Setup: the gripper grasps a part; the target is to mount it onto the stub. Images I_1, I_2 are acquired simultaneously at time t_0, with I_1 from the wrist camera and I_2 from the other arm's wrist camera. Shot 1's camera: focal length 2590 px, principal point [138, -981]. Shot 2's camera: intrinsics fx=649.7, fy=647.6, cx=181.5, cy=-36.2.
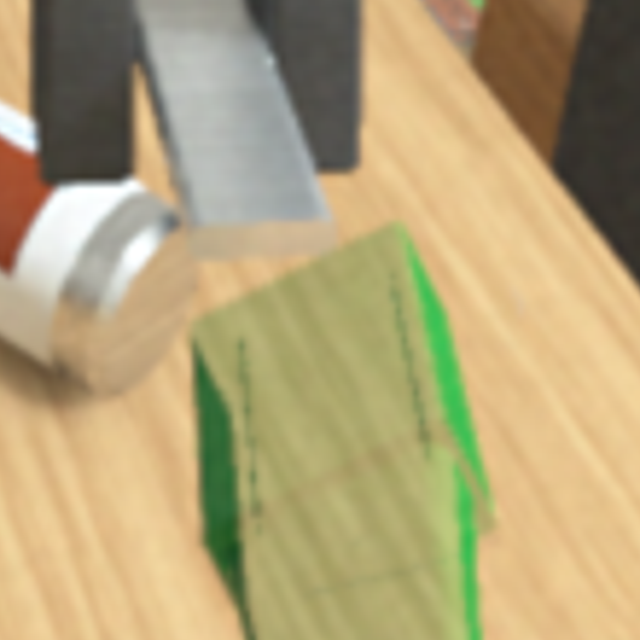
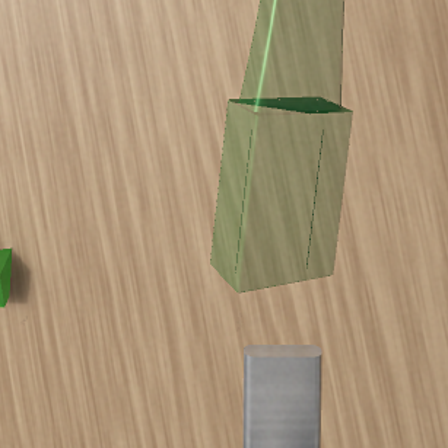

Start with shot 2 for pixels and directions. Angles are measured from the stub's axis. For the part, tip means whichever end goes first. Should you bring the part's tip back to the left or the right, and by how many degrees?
The right, 6°

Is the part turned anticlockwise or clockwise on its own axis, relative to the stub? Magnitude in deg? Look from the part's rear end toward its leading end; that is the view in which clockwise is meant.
27 degrees anticlockwise

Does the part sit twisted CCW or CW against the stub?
It sits twisted 27° CCW.

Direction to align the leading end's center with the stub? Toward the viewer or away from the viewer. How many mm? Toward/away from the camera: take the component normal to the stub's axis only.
0.9 mm away

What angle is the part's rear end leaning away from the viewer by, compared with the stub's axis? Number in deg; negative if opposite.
1
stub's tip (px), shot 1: [262, 240]
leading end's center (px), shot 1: [317, 316]
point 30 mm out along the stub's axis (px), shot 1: [366, 560]
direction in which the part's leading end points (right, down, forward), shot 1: [-0.01, -0.04, 1.00]
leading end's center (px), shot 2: [271, 270]
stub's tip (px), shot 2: [282, 350]
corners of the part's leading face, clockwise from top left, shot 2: [208, 265], [301, 250], [334, 276], [237, 295]
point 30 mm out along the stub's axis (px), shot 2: [285, 93]
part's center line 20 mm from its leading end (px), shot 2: [291, 97]
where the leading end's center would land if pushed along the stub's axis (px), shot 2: [271, 354]
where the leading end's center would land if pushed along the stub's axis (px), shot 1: [287, 227]
